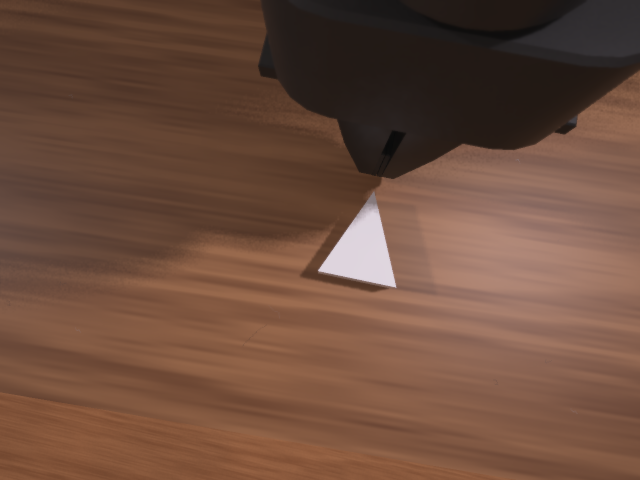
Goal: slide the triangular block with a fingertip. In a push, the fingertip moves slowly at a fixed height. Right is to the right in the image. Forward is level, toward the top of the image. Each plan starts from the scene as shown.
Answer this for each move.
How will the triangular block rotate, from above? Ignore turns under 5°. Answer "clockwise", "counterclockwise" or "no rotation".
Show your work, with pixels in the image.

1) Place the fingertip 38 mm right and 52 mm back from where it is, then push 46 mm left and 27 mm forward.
Center of mass: (361, 251)
Path: (462, 266) to (364, 210)
Looking along the push, its line passes 18 mm right of the center of mass.
Pushing on the right turns it counterclockwise.
Answer: counterclockwise

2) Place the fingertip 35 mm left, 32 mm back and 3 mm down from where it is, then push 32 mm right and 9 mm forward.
Center of mass: (361, 251)
Path: (307, 226) to (373, 209)
Looking along the push, its line passes 18 mm left of the center of mass.
Pushing on the left turns it clockwise.
Answer: clockwise

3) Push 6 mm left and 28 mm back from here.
Center of mass: (361, 251)
Path: (379, 160) to (368, 216)
The line of the push goes through the center of mass.
That leaves almost no lever to turn it.
Answer: no rotation
